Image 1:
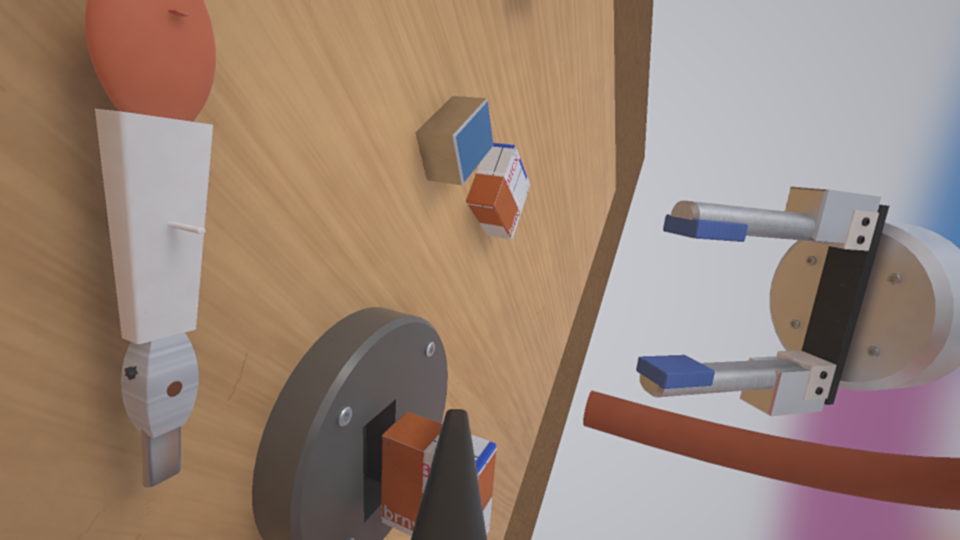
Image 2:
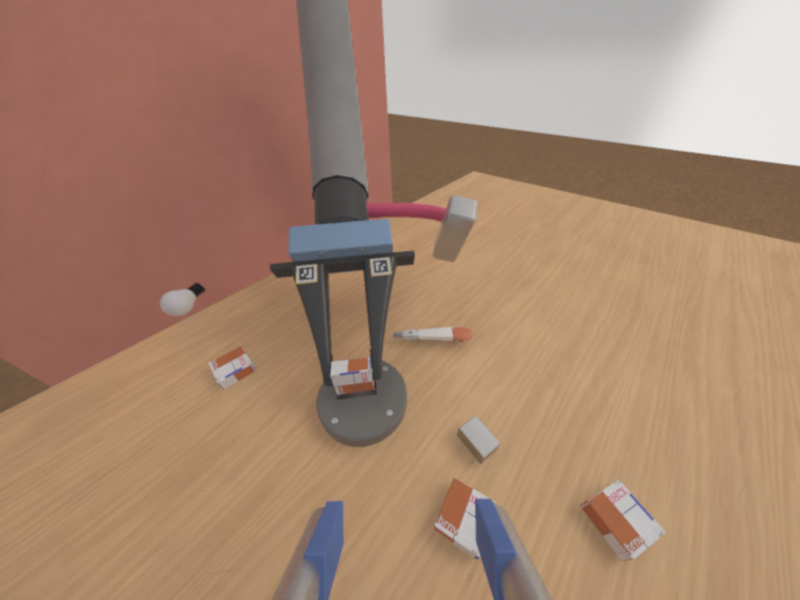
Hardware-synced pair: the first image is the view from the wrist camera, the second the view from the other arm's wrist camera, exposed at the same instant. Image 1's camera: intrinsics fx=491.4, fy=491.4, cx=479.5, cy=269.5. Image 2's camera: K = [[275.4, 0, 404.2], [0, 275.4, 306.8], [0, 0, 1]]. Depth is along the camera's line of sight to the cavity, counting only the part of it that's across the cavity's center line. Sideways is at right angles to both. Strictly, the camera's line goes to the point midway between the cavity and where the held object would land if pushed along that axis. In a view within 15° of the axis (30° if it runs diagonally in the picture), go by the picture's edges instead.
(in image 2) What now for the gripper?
It's lined up and straight, so push it straight in.
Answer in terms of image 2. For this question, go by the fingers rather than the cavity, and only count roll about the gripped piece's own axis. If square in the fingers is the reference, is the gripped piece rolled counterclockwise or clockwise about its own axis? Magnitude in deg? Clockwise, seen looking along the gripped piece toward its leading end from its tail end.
0.0 degrees
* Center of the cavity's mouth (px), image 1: (380, 460)
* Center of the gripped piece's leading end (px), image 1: (393, 466)
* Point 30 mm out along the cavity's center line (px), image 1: (473, 499)
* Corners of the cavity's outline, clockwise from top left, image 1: (362, 427), (395, 398), (394, 488), (363, 523)
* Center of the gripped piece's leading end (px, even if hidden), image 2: (356, 385)
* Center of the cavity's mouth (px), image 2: (356, 388)
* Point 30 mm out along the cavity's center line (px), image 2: (351, 368)
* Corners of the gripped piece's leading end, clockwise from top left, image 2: (338, 382), (372, 377), (373, 389), (338, 394)
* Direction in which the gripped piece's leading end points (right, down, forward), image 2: [0.02, 0.73, 0.69]
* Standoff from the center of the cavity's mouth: 5 mm
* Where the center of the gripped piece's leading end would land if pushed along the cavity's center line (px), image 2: (356, 388)
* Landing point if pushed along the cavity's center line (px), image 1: (380, 460)
